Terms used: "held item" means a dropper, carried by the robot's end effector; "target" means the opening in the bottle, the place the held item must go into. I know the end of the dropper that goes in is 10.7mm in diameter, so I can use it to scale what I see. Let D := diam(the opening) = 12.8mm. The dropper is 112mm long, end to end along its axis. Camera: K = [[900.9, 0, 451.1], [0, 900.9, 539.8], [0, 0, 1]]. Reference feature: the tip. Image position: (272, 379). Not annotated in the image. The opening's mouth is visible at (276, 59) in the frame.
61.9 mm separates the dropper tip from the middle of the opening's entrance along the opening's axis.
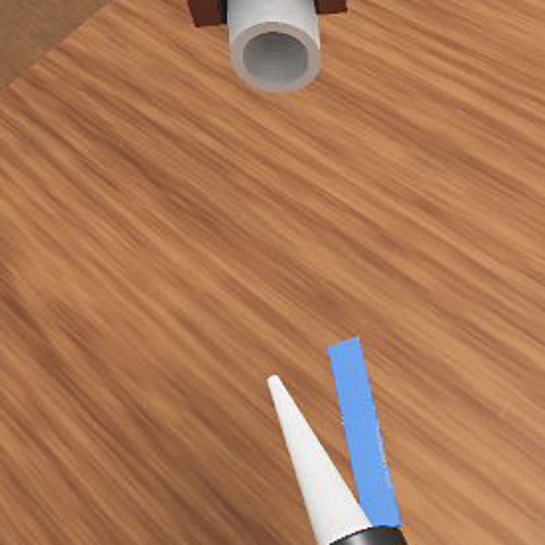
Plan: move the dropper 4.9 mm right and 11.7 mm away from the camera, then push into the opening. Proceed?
No. That move goes the wrong way. Tilt the dropper's tail end 18° left and 4° away from the camera, pivoting on its tip. Move the dropper 4.9 mm right and 11.7 mm toward the camera. Then push it straight in.
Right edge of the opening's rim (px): (309, 59)
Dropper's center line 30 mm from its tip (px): (336, 517)
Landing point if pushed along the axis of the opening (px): (254, 104)
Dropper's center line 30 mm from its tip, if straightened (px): (283, 533)
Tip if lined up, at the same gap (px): (298, 347)
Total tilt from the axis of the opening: 19°
